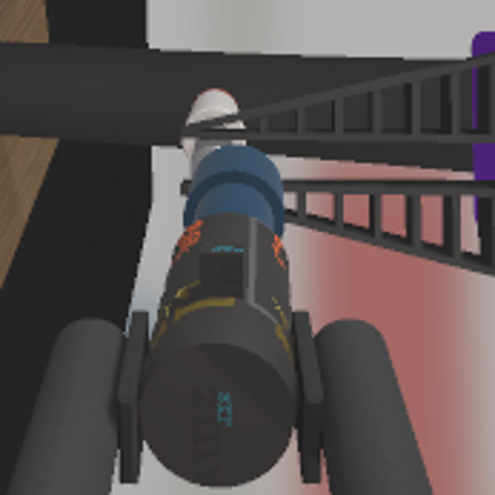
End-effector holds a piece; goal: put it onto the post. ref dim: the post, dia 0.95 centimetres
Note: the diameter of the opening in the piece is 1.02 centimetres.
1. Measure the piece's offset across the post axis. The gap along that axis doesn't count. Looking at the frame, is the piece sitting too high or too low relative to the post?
Too low
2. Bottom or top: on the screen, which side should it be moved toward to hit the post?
top
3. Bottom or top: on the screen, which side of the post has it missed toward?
bottom
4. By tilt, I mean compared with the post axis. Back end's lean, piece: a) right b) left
b
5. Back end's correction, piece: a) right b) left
a
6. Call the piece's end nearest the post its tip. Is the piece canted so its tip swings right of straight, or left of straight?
Right
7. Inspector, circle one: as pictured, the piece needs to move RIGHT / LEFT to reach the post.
Left
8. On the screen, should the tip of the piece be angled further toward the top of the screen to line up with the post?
No
